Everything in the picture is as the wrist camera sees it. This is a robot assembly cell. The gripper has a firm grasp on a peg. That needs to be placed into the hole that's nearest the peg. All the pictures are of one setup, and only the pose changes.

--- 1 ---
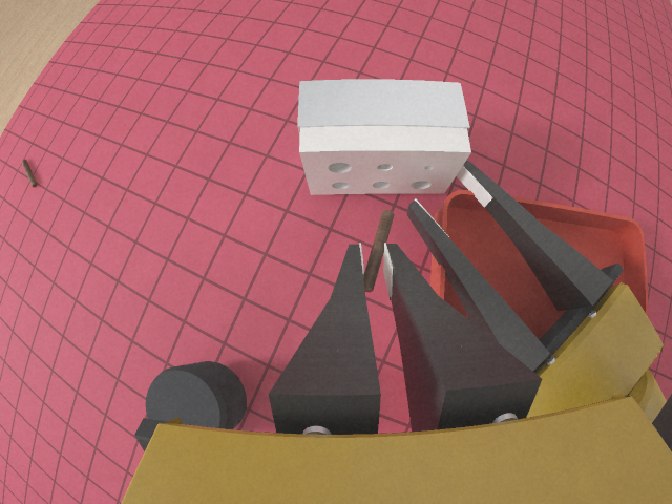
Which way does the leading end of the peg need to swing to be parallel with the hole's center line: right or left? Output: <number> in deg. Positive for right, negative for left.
-16
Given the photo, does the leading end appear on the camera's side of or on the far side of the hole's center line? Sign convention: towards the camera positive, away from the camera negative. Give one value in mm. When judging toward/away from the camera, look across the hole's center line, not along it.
6.9
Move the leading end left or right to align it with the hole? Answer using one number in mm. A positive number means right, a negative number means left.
-0.4
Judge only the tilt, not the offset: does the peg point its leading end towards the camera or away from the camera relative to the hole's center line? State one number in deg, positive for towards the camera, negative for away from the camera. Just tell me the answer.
-13

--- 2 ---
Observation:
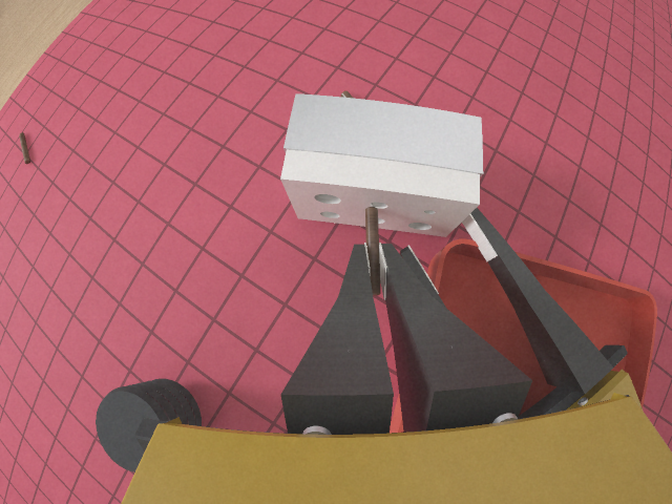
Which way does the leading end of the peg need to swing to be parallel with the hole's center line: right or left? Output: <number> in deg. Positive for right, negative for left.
8
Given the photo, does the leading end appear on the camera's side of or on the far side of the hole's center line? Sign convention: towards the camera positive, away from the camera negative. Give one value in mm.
-3.8
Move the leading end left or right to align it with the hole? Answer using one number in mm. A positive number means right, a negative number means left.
3.2
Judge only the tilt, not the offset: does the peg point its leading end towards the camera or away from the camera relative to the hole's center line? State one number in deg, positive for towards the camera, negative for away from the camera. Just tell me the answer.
1

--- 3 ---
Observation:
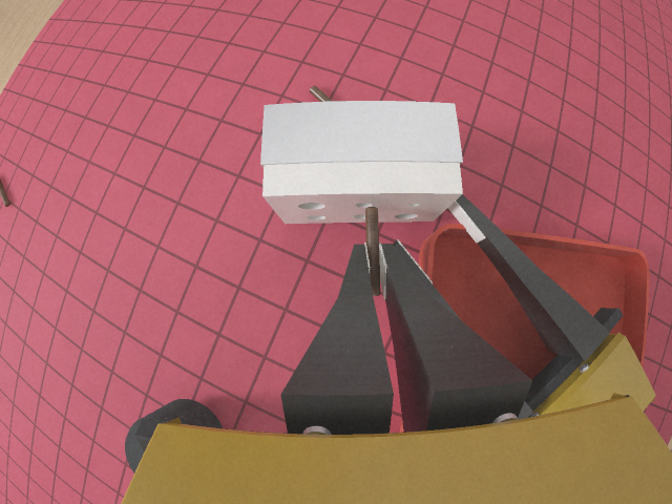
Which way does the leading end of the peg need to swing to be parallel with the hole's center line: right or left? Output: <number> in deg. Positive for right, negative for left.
0
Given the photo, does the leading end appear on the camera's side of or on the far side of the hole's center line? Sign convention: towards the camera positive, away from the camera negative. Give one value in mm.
-1.4
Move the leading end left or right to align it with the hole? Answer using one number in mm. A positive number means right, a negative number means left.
-3.7
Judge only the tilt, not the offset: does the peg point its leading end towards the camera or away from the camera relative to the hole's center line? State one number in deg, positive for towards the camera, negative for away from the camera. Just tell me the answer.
0

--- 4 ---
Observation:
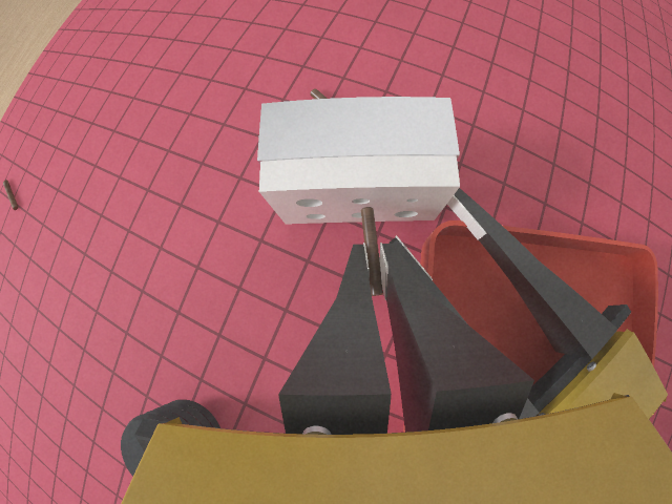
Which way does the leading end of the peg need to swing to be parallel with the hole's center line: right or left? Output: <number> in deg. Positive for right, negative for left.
5
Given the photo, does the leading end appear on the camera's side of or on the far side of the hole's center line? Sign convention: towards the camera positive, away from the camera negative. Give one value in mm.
-2.9
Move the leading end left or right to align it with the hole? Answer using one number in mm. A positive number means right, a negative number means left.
-2.6
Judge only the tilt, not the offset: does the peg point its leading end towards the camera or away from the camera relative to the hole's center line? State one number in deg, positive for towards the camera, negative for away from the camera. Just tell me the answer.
2

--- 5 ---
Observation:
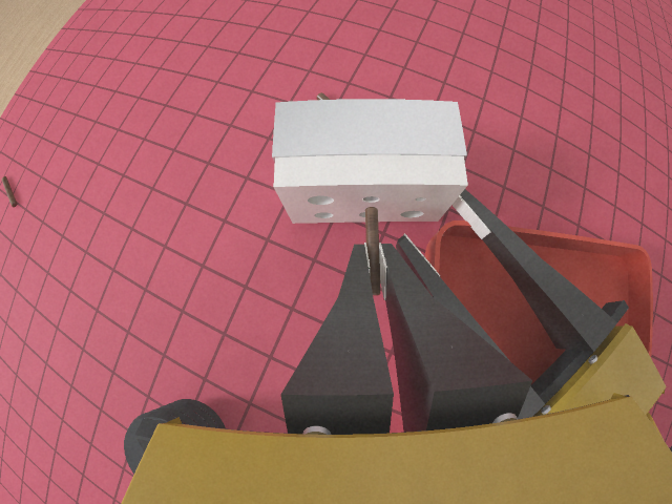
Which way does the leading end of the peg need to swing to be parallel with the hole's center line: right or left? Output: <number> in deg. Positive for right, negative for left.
0
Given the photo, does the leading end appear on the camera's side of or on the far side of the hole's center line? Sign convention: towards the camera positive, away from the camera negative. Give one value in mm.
0.0
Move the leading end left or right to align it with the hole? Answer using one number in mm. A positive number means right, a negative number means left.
0.0
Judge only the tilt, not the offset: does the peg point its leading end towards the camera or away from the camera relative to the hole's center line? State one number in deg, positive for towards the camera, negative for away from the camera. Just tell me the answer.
0

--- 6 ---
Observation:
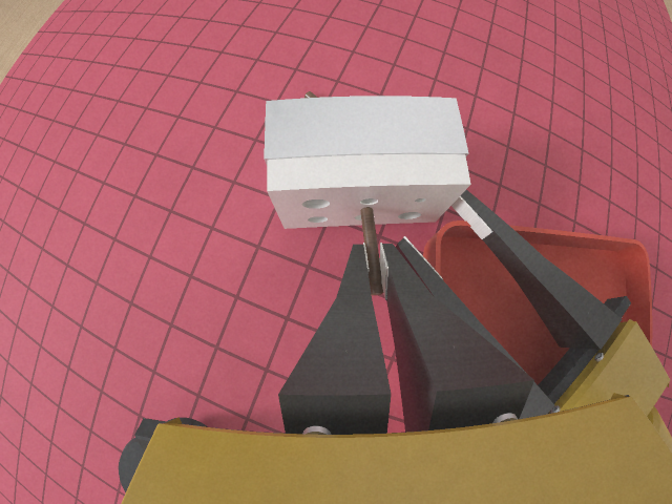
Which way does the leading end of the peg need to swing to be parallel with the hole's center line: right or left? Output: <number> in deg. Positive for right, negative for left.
3
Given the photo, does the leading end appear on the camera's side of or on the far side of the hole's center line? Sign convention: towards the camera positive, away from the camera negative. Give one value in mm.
-7.3
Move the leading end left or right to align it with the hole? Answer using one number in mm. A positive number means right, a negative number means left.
1.4

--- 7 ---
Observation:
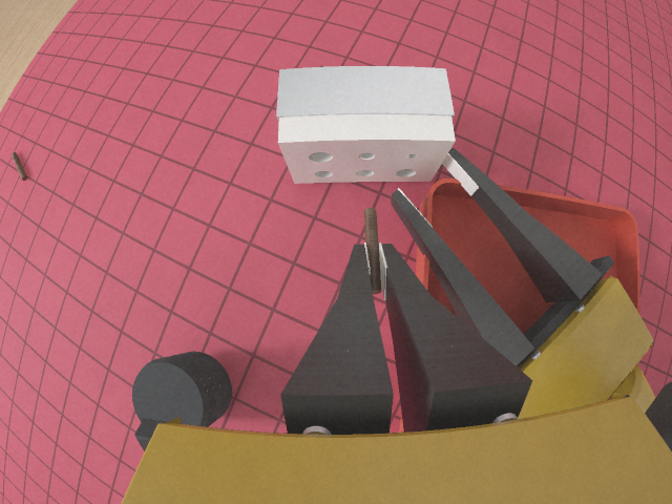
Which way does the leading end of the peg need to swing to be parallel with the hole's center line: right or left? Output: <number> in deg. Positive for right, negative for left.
1
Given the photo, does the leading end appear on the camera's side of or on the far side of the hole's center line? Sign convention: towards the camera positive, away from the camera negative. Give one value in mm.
4.5
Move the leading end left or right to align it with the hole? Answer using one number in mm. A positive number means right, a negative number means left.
-0.3
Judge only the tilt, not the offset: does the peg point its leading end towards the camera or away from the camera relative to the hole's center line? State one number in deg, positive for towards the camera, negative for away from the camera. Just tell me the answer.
-10
